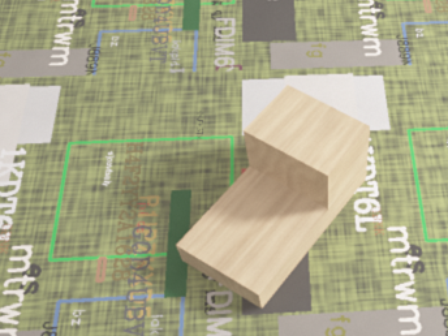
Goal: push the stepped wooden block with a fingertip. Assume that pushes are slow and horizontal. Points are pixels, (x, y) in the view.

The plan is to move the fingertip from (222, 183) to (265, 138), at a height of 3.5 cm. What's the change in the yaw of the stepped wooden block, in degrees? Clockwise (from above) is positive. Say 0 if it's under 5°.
14
